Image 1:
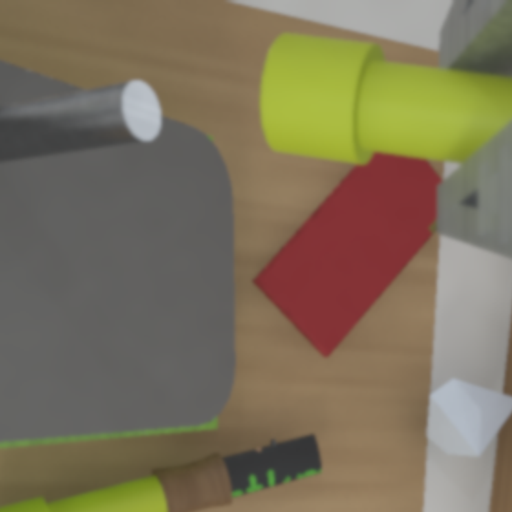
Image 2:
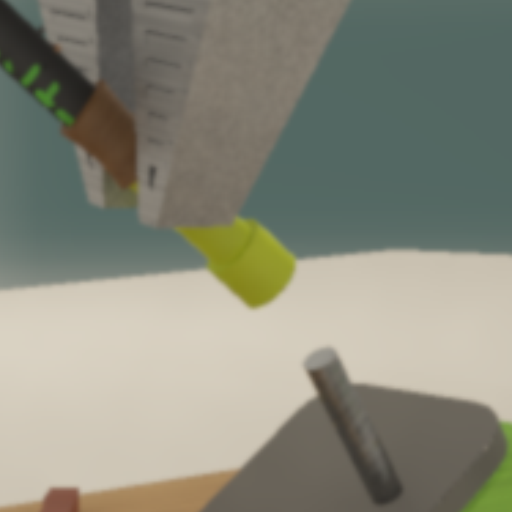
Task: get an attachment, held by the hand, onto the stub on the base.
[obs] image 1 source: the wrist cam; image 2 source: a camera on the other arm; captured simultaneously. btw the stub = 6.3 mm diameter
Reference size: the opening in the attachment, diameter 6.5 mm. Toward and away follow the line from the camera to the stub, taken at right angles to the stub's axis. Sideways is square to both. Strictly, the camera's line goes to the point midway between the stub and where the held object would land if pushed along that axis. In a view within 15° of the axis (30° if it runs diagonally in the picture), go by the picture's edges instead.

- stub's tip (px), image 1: [142, 110]
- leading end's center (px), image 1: [280, 93]
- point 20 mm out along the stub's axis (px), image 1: [289, 85]
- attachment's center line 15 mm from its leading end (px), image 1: [418, 112]
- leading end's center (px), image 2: [272, 283]
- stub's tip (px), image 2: [319, 358]
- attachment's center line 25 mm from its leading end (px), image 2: [167, 186]
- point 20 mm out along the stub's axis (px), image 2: [272, 265]
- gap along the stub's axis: 17.6 mm
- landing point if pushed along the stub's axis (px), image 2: [313, 364]
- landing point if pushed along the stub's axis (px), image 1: [152, 114]

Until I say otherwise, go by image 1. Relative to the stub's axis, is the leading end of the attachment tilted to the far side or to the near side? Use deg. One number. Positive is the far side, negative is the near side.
-11

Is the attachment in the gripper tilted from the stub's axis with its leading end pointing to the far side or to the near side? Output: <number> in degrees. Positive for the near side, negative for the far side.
11

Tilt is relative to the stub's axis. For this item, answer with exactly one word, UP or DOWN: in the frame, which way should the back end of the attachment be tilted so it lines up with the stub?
UP

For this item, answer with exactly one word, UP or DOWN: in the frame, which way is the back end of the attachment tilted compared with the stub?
DOWN

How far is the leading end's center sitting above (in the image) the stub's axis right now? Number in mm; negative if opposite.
-0.6

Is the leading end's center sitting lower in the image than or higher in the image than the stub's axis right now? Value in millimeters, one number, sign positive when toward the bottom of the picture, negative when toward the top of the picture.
0.6

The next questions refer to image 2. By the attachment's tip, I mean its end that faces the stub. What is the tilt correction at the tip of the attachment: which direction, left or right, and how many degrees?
Left, 18°

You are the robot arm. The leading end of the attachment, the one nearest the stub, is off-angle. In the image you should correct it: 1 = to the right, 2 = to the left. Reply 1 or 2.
2

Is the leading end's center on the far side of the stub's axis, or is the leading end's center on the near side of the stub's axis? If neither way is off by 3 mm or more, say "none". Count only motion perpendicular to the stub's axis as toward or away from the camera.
none
